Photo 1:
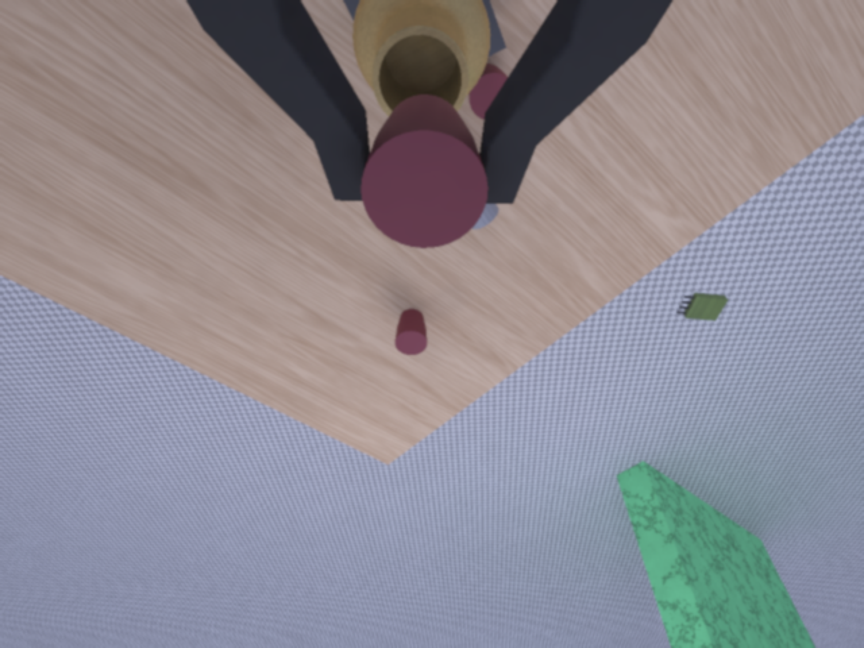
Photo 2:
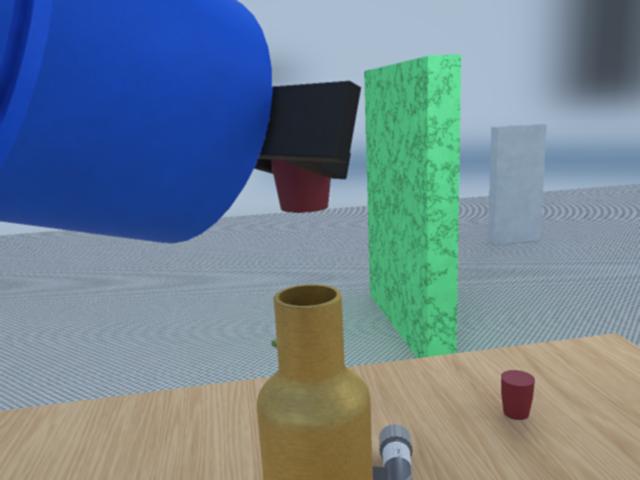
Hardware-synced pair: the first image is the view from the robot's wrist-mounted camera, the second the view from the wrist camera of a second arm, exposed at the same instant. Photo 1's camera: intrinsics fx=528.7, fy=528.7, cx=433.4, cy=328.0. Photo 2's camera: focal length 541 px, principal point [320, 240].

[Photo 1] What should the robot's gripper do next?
Shift the held bung 1.5 mm to the left and 2.6 mm toward the viewer. Then guide it straight in.
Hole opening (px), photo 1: [420, 81]
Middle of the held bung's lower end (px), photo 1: [424, 136]
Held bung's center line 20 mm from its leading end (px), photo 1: [424, 170]
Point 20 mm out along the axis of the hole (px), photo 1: [419, 103]
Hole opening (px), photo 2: [307, 295]
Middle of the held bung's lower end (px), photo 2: [304, 207]
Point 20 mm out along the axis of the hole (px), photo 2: [305, 248]
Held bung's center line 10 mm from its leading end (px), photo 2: [303, 183]
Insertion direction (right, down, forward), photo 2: [0.05, 0.97, 0.25]
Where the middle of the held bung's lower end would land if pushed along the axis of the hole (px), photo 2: [309, 292]
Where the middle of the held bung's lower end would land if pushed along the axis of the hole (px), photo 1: [425, 90]
